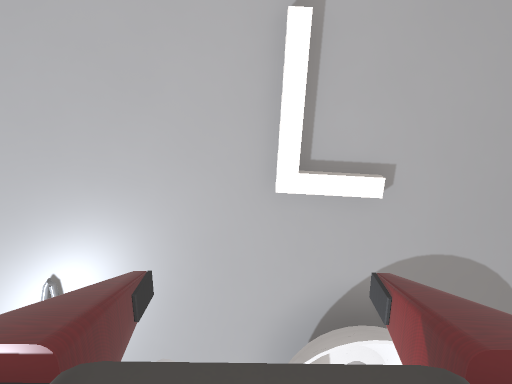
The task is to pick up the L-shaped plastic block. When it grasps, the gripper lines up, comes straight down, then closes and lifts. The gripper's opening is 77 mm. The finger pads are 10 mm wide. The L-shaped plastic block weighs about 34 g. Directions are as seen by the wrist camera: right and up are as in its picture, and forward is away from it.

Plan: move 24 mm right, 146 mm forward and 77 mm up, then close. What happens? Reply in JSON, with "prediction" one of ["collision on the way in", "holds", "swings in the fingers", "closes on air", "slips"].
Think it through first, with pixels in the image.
Open fingertips: (239, 134) and (338, 134)
Their height above the table: 4 mm
Way in: clear.
The fingers overlap it by 7 mm from their tips.
Width at the pads: 16 mm
Once gripped, the pads press on it head-on.
Weight: about 34 g
Center of mass: (308, 133), 14 mm horizontally from the middle of where it's gripped
The pads can hold that.
Answer: {"prediction": "holds"}

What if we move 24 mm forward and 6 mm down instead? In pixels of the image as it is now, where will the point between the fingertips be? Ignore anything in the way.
(260, 282)

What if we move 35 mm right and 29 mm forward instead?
(339, 265)
